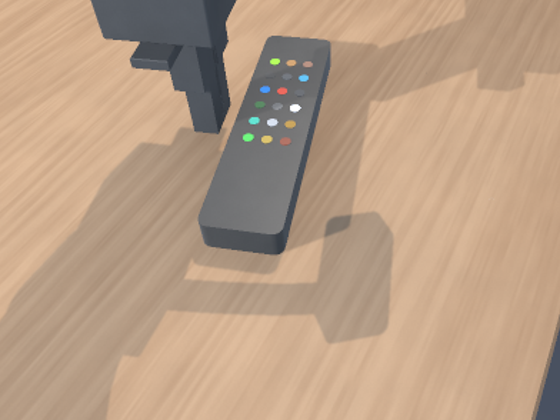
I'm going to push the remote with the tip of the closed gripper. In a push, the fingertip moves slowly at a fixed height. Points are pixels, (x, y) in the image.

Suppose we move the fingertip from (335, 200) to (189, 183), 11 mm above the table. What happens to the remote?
It slides, and turns clockwise by about 40° (seen from above).
